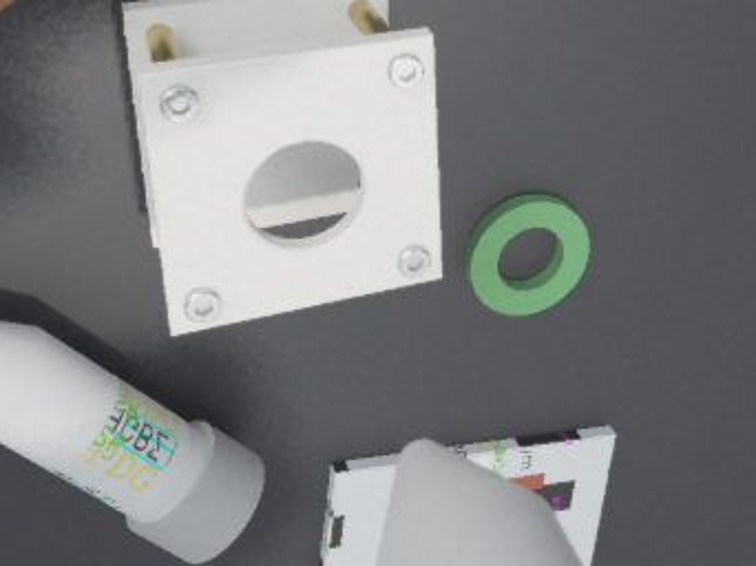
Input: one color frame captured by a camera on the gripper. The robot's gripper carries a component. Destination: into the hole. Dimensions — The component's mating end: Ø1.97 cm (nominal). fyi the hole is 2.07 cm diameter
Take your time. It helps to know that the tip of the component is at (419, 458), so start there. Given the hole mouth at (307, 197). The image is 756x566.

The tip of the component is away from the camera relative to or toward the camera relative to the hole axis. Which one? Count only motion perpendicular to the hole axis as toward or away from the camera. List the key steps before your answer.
Tip at (419, 458), hole at (307, 197)
Gap along the axis ≈ 84.9 mm
Pushed straight in, it lands at (280, 149)
Its miss has a component of 54.7 px toward the camera
Scale that way ≈ 5.17 px/mm
Offset = 54.7 / 5.17 = 10.6 mm
=> Toward

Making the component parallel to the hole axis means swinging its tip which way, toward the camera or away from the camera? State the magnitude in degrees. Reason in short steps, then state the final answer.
Tip at (419, 458)
10 mm back along its center line: (445, 516)
If it were straight, that would be at (445, 516)
The difference has a component of 0.0 px toward the camera
At about 7.13 px/mm, that's 0.0 / 7.13 = 0.0 mm
Its rear end leans asin(0.0 / 10) = 0° that way
=> 0°

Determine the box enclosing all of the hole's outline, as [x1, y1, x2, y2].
[245, 143, 366, 250]

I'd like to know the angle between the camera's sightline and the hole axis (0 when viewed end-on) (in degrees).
29°
